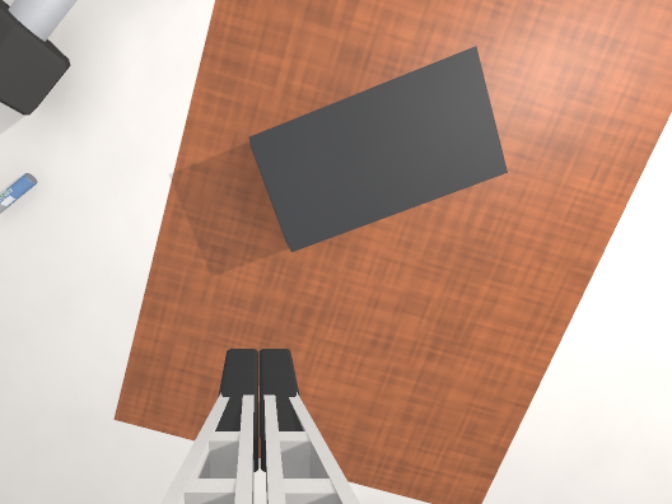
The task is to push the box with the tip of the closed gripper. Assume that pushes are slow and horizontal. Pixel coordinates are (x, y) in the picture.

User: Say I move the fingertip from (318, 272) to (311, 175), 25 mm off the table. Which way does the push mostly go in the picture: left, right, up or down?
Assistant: up

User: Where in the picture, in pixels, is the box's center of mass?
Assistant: (366, 158)

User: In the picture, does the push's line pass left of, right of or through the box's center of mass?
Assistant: Left of it

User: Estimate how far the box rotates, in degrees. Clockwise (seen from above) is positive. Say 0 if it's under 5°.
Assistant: 27
